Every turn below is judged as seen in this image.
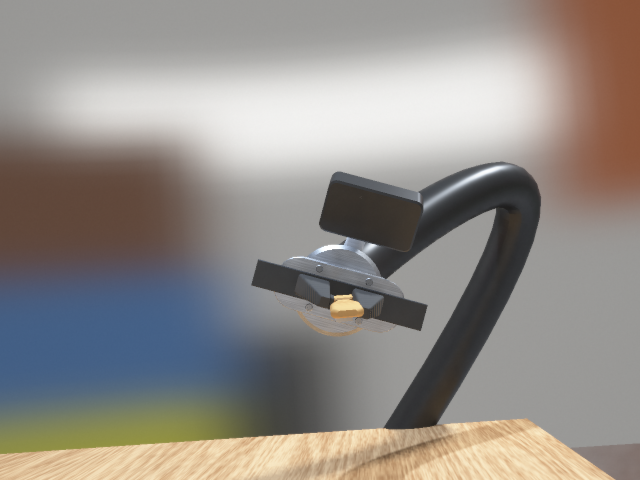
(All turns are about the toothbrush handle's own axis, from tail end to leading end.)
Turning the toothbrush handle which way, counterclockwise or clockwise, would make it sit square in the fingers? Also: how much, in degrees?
Clockwise, 20°
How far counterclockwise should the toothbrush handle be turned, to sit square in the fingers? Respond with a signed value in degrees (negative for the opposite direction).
-20
